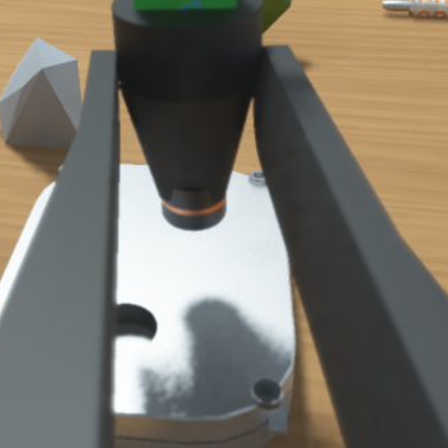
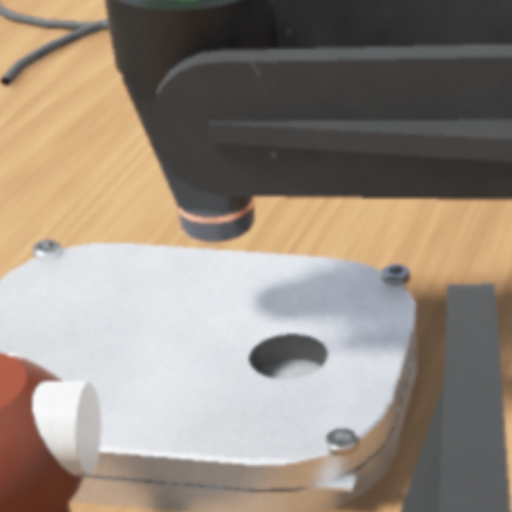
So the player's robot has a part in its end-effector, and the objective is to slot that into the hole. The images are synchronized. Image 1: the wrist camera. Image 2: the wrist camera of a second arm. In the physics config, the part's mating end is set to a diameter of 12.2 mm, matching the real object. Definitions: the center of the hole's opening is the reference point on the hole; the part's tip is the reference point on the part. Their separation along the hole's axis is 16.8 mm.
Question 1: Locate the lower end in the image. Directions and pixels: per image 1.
(194, 212)
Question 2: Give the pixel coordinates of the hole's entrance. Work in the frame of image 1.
(123, 327)
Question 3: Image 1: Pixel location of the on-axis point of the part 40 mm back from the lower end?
(186, 11)
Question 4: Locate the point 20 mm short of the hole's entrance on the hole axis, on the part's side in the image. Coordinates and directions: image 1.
(117, 239)
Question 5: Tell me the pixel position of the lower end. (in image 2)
(218, 223)
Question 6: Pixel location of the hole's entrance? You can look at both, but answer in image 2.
(288, 355)
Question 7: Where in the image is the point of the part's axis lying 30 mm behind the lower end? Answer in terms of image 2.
(196, 52)
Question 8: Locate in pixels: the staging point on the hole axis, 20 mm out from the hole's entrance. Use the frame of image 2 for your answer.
(278, 250)
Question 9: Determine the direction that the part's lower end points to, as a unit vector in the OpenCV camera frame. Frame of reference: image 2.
[-0.01, 0.79, 0.62]
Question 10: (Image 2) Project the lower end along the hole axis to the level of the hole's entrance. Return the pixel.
(228, 308)
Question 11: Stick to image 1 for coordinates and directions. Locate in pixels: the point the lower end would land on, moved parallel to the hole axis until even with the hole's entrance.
(194, 281)
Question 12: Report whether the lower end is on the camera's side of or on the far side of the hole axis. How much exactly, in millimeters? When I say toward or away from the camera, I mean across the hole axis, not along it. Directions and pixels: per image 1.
Far side, 11.8 mm
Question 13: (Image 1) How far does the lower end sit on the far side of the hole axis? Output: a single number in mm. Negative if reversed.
11.8
